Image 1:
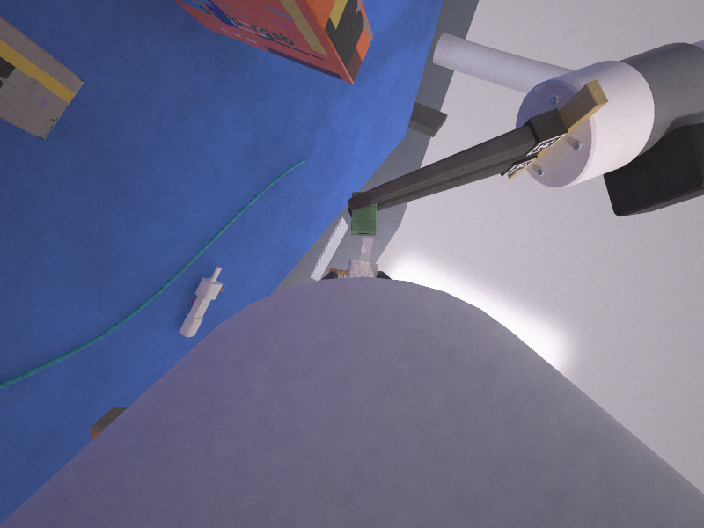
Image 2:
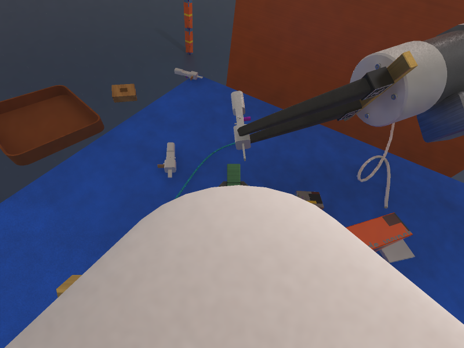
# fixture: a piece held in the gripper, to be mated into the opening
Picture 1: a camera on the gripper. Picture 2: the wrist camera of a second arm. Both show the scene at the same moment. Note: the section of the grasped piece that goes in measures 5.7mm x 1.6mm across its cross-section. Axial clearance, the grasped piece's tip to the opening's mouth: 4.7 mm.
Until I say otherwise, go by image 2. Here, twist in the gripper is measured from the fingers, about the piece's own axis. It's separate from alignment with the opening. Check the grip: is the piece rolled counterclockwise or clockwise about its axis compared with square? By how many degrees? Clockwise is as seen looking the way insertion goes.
Unclear from this view: somewhere between 28° clockwise and 7° counterclockwise. I'd look again from closer, or from another side.
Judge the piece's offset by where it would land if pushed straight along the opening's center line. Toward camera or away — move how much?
2.2 mm away from the camera.
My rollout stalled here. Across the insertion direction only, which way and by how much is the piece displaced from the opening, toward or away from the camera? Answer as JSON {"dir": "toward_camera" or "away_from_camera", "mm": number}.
{"dir": "toward_camera", "mm": 2.2}
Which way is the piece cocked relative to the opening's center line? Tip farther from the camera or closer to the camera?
Closer
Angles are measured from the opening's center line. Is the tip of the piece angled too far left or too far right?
Too far right
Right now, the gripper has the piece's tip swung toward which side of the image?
Right
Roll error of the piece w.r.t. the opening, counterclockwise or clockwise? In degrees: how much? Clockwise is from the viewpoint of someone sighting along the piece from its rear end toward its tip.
Unclear from this view: probably between 27° clockwise and 8° counterclockwise. I'd look again from closer, or from another side.
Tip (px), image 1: (368, 237)
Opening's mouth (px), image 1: (363, 233)
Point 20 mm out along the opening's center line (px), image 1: (363, 267)
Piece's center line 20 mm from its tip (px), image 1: (361, 273)
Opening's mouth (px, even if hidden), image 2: (233, 165)
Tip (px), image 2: (244, 159)
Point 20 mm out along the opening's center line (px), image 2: (233, 142)
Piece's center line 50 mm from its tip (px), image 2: (238, 109)
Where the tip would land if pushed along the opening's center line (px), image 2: (245, 165)
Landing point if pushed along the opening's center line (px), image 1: (368, 229)
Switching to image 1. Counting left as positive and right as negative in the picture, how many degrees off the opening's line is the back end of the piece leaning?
10°
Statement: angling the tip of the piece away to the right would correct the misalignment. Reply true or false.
false
